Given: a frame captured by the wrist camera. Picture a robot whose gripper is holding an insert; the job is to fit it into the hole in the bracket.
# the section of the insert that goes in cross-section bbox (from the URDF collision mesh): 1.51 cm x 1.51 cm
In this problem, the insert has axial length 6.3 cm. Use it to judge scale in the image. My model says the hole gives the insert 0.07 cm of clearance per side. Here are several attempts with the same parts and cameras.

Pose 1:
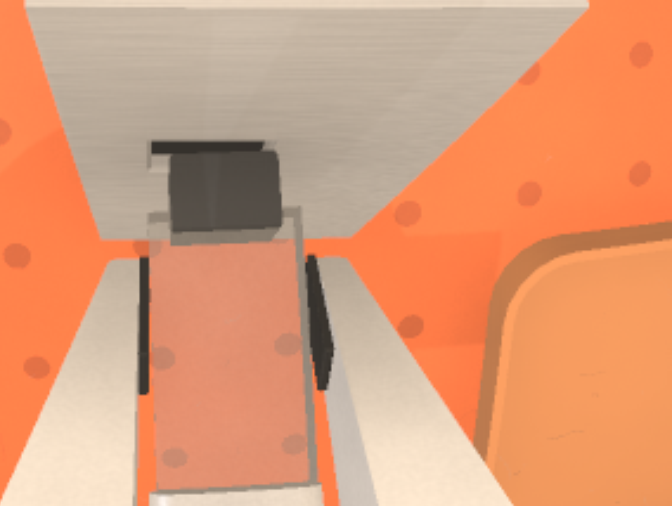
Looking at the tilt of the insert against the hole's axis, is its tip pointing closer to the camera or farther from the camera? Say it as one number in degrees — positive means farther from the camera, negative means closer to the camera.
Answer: 0
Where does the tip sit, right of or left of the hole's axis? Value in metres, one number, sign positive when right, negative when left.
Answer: 0.002

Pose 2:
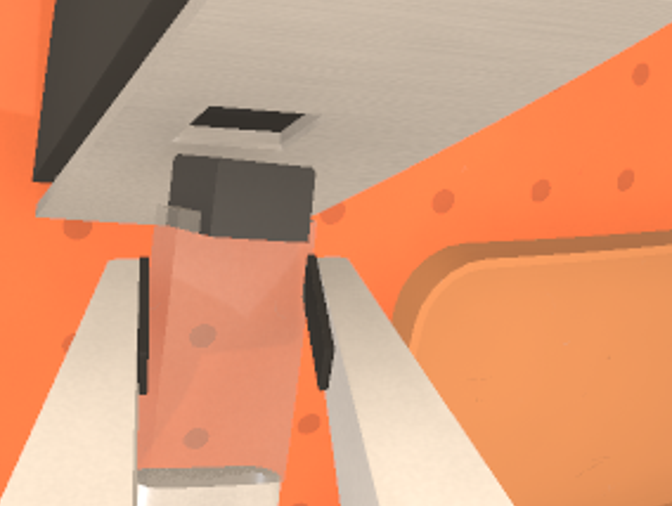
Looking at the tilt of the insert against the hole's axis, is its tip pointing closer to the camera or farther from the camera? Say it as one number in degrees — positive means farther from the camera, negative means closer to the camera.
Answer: -14
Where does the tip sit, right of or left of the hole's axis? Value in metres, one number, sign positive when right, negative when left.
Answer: -0.001

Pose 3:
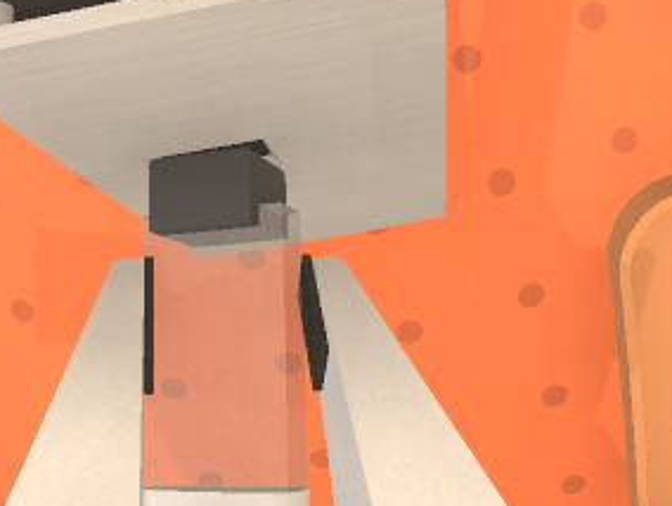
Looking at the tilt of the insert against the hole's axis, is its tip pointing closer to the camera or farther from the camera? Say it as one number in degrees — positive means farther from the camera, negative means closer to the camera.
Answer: -1
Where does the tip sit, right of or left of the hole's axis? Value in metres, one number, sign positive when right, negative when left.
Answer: 0.000

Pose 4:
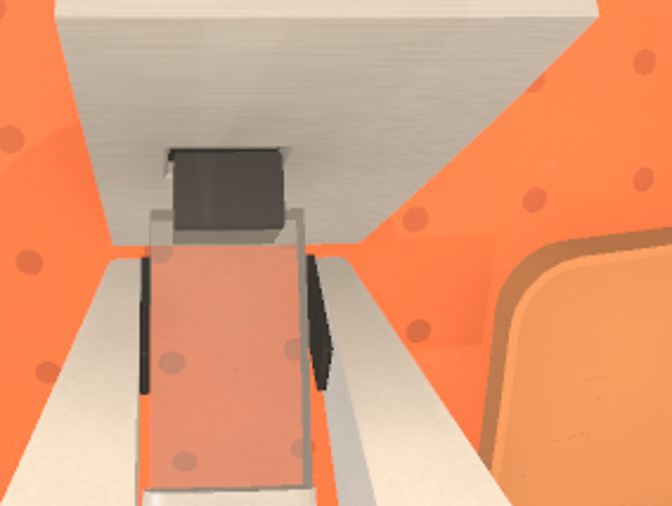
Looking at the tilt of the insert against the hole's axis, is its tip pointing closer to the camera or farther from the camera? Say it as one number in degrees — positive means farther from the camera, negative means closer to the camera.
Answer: 0
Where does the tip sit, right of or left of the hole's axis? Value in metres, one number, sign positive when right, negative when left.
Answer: 0.000

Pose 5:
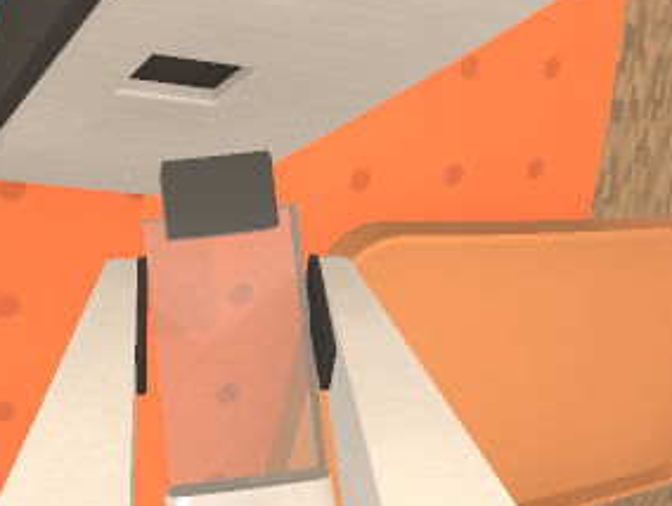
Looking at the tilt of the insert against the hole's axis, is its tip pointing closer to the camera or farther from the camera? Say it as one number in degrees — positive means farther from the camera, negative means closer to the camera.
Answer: -9
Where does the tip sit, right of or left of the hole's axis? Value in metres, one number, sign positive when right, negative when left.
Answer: 0.004

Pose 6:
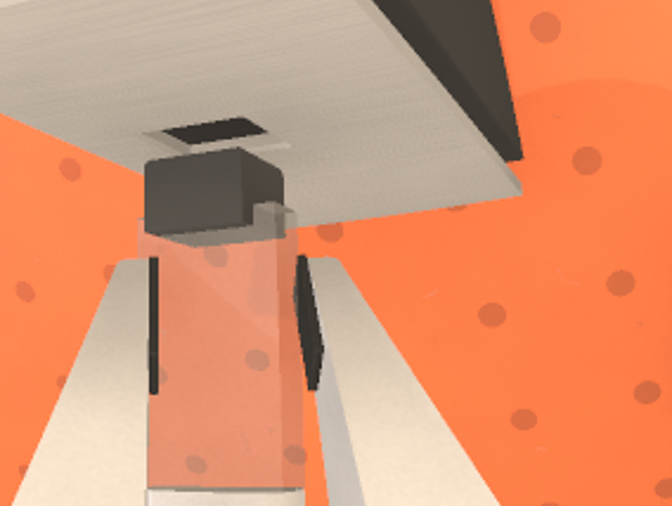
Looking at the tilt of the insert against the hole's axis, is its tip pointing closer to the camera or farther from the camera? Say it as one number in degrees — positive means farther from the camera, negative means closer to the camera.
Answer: 0
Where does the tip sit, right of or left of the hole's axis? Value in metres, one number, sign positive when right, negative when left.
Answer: 0.000
